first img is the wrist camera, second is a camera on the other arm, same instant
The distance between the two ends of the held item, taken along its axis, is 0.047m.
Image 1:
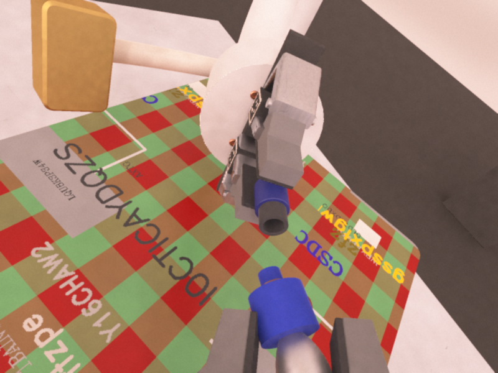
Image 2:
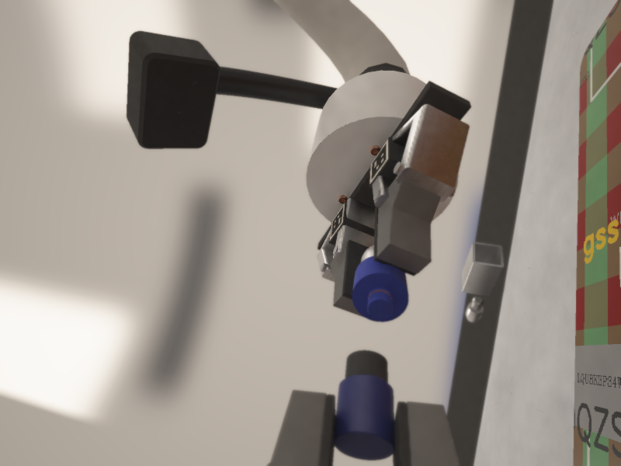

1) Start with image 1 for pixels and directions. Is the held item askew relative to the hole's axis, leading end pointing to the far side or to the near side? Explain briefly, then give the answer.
If it were straight, the held item would be seen about 58° from end-on
It's seen about 67° from end-on
Its tail end leans 67 - 58 = 9° to the far side, so its leading end points to the near side
So: near side

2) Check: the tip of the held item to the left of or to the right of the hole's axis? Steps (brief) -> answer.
Leading end at [268, 271], hole at [273, 226]
Gap along the axis ≈ 19.5 mm
Pushed straight in, it lands at [266, 230]
Its miss has a component of 7.8 px left
Scale that way ≈ 2.42 px/mm
Offset = 7.8 / 2.42 = 3.2 mm
So: left

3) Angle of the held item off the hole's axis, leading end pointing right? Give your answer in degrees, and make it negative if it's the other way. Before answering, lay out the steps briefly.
Leading end at [268, 271]
30 mm back along its center line: [298, 360]
If it were straight, that would be at [273, 361]
The difference has a component of 25.6 px right
At about 3.36 px/mm, that's 25.6 / 3.36 = 7.6 mm
Its tail end leans asin(7.6 / 30) = 15° that way, so its leading end points left
So: -15

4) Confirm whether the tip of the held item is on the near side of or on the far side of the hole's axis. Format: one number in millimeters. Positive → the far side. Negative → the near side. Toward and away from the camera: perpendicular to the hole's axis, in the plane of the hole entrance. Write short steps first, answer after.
Image 1: leading end at [268, 271], hole at [273, 226]
Image 2: leading end at [380, 309], hole at [366, 362]
Let g be the gap along the axis, d the offset away from image 1's camera, and s the offset to the right in image 1
s ≈ -3.2 mm
In image 1 it looks 16.3 mm out along the axis: 0.76 g + 0.65 d + 0.01 s = 16.3
In image 2 it looks 17.1 mm out along the axis: 0.83 g - 0.27 d - 0.48 s = 17.1
Solving: g = 19.5 mm, d = 2.3 mm
So: 2.3
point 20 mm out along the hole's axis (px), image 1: [277, 268]
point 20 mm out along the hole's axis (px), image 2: [369, 310]
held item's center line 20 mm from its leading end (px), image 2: [380, 281]
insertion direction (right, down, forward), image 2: [-0.15, 0.61, -0.78]
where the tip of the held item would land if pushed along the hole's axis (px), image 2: [379, 360]
